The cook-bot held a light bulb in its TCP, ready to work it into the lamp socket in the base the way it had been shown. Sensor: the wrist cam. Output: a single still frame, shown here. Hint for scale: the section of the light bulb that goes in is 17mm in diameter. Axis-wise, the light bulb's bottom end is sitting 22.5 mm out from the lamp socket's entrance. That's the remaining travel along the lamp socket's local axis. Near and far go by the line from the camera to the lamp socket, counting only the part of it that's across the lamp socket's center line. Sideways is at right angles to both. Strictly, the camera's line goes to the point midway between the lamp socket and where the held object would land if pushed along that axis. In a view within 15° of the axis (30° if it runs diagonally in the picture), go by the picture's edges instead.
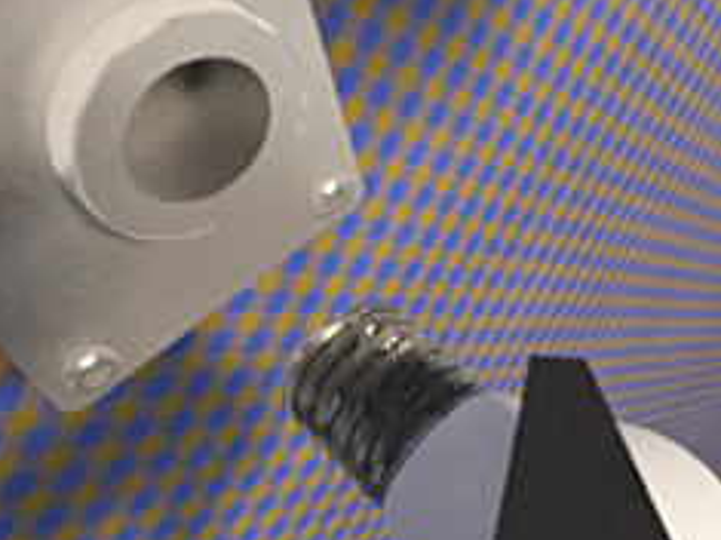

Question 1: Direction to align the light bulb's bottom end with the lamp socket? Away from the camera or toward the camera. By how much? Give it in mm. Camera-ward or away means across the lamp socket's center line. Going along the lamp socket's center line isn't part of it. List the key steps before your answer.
Leading end at (340, 357), lamp socket at (201, 132)
Gap along the axis ≈ 22.5 mm
Pushed straight in, it lands at (227, 256)
Its miss has a component of 104.5 px away from the camera
Scale that way ≈ 6.26 px/mm
Offset = 104.5 / 6.26 = 16.7 mm
Final answer: toward, 16.7 mm
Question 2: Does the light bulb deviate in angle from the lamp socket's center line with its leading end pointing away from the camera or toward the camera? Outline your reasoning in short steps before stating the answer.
Leading end at (340, 357)
20 mm back along its center line: (465, 476)
If it were straight, that would be at (465, 469)
The difference has a component of 5.8 px away from the camera
At about 3.68 px/mm, that's 5.8 / 3.68 = 1.6 mm
Its back end leans asin(1.6 / 20) = 5° that way, so its leading end points toward the camera
Final answer: toward
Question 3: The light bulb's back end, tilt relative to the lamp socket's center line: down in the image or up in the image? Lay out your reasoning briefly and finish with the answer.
Leading end at (340, 357)
20 mm back along its center line: (465, 476)
If it were straight, that would be at (465, 469)
The difference has a component of 5.7 px down in the image
At about 10.17 px/mm, that's 5.7 / 10.17 = 0.6 mm
Its back end leans asin(0.6 / 20) = 2° that way, so its leading end points up in the image
Final answer: down
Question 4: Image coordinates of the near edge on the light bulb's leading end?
(312, 337)
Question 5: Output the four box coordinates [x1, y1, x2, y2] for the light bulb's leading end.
[283, 301, 392, 412]
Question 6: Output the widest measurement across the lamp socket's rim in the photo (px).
164 px
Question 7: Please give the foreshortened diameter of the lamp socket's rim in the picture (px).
128 px
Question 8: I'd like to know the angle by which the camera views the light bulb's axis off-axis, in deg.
62 degrees
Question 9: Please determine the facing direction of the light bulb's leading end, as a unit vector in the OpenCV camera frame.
[-0.73, -0.54, 0.42]
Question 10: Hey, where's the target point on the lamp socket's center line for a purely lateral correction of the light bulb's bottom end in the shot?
(328, 232)
